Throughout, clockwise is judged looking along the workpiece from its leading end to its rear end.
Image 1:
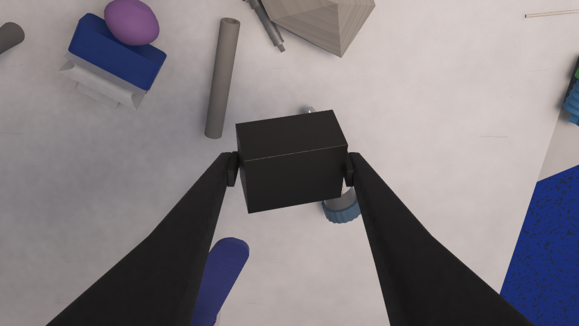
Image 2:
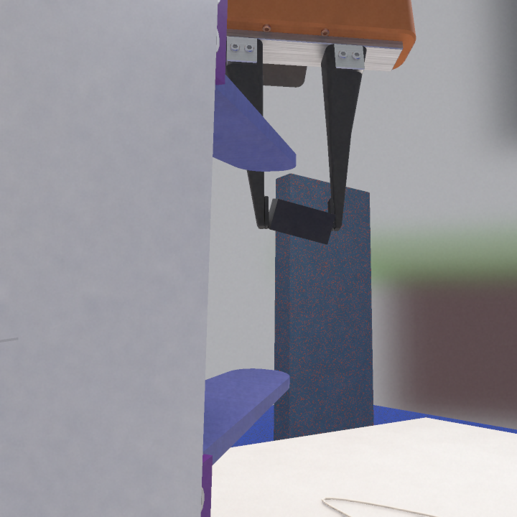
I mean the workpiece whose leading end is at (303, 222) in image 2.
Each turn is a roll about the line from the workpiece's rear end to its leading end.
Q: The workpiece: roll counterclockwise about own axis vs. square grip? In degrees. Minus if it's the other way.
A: -13
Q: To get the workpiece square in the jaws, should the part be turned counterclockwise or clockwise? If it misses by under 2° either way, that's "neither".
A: counterclockwise
